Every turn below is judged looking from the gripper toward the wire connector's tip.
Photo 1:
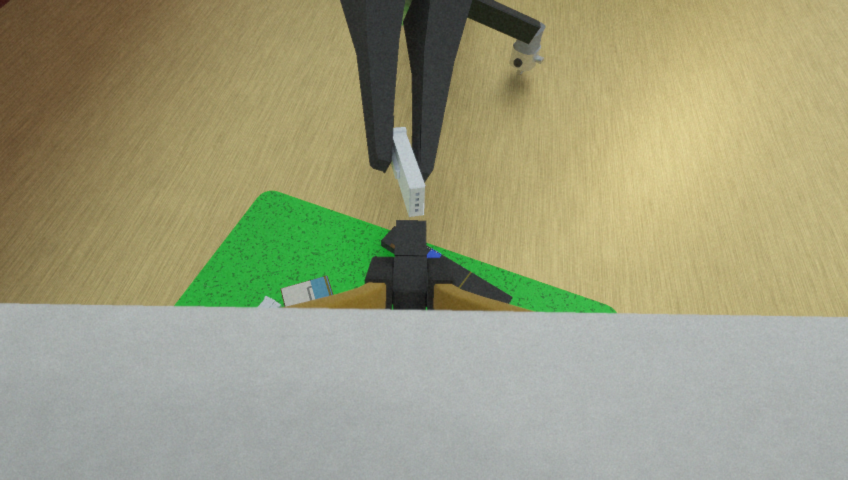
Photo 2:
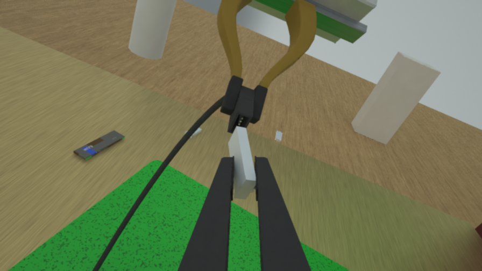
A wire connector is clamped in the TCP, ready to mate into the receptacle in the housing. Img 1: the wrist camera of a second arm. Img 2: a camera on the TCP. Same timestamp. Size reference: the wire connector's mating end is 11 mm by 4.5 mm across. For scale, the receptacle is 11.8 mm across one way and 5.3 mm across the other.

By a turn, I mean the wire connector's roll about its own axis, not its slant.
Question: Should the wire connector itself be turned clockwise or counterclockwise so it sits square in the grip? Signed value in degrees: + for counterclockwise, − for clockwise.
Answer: 22

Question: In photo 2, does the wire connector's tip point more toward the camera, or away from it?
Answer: Away

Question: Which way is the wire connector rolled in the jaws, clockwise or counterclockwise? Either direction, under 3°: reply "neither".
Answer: Clockwise
